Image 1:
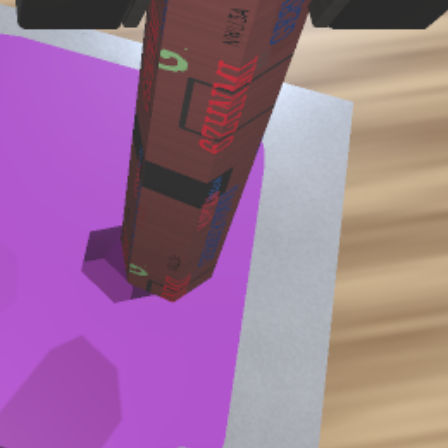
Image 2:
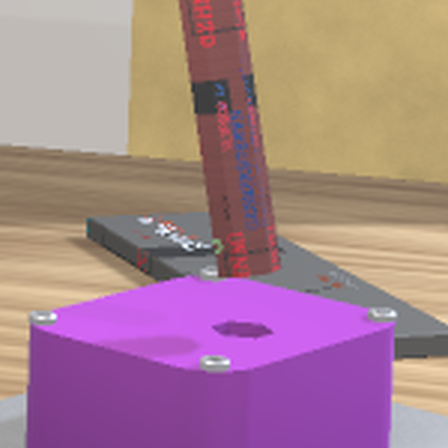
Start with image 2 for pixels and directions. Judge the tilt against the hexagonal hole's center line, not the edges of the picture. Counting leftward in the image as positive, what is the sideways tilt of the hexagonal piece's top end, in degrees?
11°

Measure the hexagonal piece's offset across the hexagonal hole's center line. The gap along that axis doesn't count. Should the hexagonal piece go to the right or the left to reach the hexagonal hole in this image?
The left

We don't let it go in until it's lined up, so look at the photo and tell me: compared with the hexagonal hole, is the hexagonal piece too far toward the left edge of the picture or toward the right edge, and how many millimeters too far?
Toward the right edge, 1.2 mm

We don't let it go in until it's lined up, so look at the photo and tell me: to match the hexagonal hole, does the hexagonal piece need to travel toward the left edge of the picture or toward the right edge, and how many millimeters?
Toward the left edge, 1.2 mm

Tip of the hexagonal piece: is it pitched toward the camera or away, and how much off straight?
Toward, 6°

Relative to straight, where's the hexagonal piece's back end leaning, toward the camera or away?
It's leaning away from the camera.

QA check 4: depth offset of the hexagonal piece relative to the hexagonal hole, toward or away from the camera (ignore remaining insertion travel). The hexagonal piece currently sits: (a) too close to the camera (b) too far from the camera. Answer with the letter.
a
